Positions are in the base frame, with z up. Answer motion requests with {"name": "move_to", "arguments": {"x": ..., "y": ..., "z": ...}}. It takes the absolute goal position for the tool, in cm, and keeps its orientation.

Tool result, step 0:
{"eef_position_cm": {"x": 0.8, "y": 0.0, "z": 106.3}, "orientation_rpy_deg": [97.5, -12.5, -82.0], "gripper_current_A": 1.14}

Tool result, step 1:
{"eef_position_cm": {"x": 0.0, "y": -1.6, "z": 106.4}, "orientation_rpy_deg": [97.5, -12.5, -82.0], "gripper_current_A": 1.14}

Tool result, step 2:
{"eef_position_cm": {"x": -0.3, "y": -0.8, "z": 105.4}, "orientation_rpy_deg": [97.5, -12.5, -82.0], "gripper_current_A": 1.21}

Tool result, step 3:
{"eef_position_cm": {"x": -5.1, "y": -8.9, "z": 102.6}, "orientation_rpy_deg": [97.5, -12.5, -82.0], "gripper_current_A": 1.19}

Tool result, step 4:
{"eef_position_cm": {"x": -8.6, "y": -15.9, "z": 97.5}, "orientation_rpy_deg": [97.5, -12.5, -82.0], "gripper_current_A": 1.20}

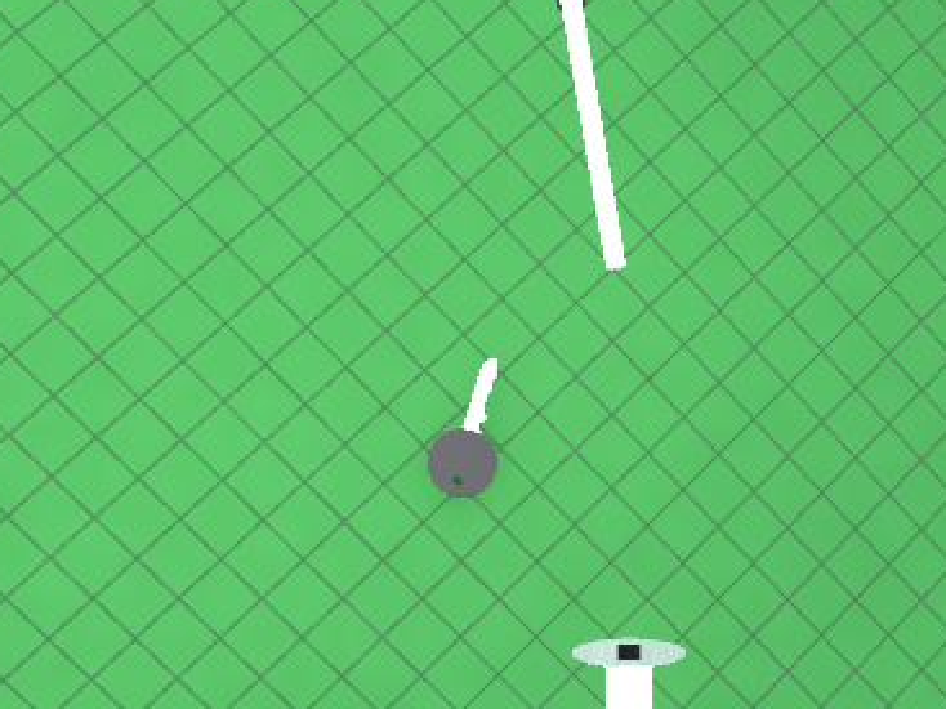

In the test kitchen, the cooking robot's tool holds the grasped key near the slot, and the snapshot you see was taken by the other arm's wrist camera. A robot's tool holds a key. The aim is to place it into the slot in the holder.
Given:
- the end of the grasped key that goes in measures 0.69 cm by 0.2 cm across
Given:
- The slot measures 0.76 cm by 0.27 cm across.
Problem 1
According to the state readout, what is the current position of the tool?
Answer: {"x": -8.6, "y": -15.9, "z": 97.5}
